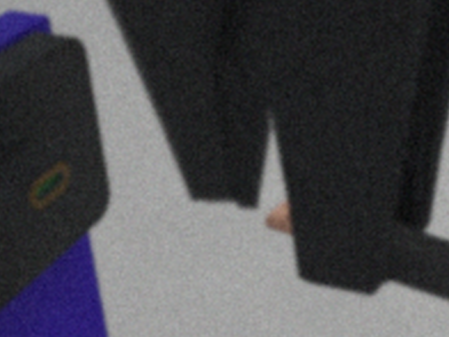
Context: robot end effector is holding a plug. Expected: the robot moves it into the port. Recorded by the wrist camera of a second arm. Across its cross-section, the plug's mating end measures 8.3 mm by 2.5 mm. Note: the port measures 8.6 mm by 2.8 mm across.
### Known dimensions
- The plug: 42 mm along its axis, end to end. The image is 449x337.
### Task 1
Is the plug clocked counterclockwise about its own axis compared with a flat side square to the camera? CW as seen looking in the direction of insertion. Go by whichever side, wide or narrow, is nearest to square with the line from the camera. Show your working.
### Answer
Across its leading end, its midline runs from (275, 219) to (276, 205)
Square to the camera, that would run from (273, 219) to (278, 205)
So it's rolled about 31° counterclockwise
Answer: Yes
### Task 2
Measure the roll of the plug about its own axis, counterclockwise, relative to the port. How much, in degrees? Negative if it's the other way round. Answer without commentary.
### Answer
-5
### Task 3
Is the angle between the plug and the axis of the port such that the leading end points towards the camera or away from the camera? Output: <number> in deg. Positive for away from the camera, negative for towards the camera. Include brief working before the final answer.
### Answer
Leading end at (276, 212)
20 mm back along its center line: (388, 250)
If it were straight, that would be at (392, 232)
The difference has a component of 1.3 px away from the camera
At about 1.94 px/mm, that's 1.3 / 1.94 = 0.7 mm
Its back end leans asin(0.7 / 20) = 2° that way, so its leading end points towards the camera
Answer: -2
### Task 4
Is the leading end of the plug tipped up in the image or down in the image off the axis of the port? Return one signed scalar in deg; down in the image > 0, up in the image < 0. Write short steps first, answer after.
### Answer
Leading end at (276, 212)
20 mm back along its center line: (388, 250)
If it were straight, that would be at (392, 232)
The difference has a component of 18.1 px down in the image
At about 6.34 px/mm, that's 18.1 / 6.34 = 2.9 mm
Its back end leans asin(2.9 / 20) = 8° that way, so its leading end points up in the image
Answer: -8
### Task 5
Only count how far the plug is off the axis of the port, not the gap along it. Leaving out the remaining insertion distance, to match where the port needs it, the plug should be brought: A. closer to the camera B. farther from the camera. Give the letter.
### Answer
A
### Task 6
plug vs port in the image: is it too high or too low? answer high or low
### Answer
high
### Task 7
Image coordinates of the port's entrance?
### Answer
(50, 185)
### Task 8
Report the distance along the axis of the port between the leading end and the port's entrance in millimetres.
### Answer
39.7 mm
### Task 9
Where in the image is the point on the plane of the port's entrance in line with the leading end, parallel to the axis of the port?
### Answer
(63, 176)
